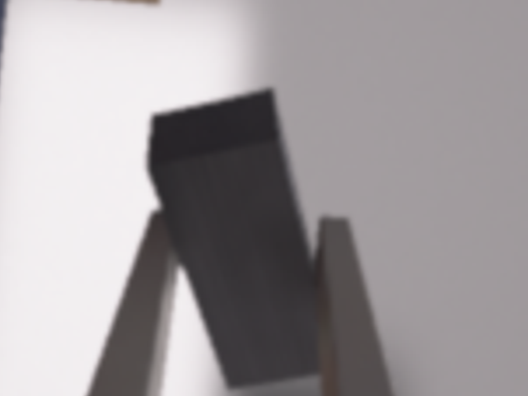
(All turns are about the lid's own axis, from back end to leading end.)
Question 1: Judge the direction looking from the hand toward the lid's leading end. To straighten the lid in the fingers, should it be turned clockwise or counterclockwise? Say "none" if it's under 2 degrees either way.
Clockwise
